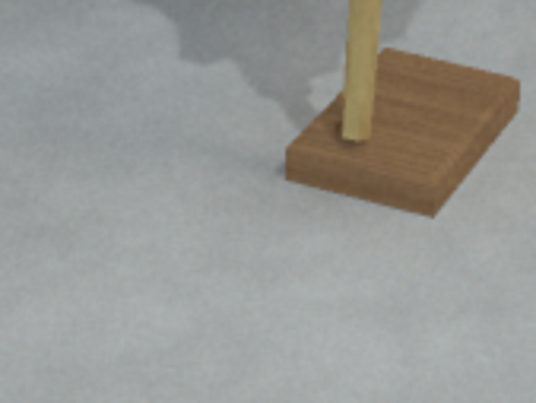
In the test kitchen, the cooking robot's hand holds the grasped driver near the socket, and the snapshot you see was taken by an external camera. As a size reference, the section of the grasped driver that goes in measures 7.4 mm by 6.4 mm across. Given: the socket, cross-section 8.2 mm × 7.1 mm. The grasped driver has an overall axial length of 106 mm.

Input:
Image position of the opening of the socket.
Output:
(349, 127)

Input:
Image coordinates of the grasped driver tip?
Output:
(355, 136)

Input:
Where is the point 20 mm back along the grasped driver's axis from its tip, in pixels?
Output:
(361, 55)

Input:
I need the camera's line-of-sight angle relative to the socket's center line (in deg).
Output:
59.7

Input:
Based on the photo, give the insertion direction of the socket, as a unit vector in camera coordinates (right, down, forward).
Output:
[-0.06, 0.80, 0.60]

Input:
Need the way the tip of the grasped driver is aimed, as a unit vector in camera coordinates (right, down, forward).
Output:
[-0.12, 0.87, 0.48]

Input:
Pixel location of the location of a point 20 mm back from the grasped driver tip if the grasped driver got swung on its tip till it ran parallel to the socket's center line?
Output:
(355, 60)

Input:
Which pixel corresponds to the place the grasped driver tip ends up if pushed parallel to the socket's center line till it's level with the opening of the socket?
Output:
(355, 145)

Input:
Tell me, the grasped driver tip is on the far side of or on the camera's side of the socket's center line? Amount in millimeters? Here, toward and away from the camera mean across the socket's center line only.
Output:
8.5 mm to the camera's side

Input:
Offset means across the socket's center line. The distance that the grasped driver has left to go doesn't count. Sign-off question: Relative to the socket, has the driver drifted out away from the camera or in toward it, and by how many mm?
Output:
In toward the camera, 8.5 mm

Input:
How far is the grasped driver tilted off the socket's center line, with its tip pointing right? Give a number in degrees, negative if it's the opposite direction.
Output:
-3.9

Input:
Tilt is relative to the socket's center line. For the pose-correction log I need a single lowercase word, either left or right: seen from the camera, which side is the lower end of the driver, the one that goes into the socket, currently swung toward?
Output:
left

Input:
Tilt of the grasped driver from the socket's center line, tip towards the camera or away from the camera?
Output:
Towards

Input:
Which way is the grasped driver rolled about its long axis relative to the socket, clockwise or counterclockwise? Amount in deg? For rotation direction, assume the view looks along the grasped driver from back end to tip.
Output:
Can't tell exactly from this view: somewhere between 18.0° clockwise and 29.0° counterclockwise. A closer look or another angle would help.

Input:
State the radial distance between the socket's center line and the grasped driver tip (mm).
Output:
8.7
